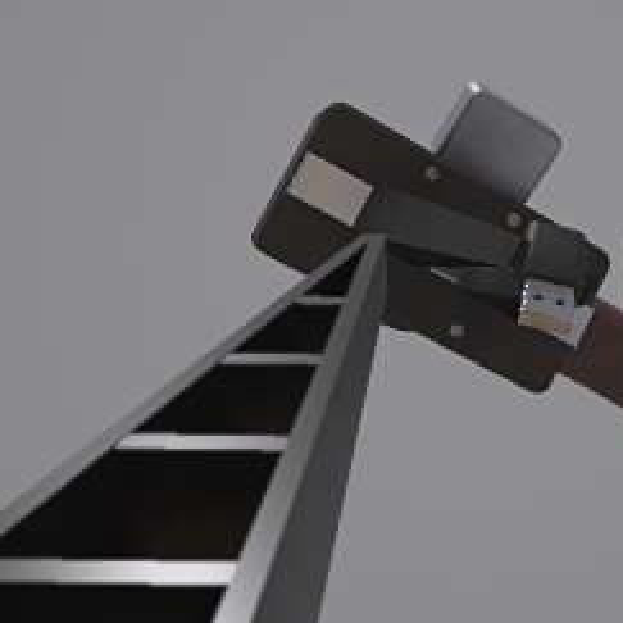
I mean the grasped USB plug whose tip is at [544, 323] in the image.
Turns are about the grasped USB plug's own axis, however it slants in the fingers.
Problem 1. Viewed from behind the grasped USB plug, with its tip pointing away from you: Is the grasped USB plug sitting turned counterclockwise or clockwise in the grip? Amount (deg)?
Clockwise, 21°
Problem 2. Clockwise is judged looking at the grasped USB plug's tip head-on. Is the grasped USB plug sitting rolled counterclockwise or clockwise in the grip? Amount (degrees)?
Counterclockwise, 21°
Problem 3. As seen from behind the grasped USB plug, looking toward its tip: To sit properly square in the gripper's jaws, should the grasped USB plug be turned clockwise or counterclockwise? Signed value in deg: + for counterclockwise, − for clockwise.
+21
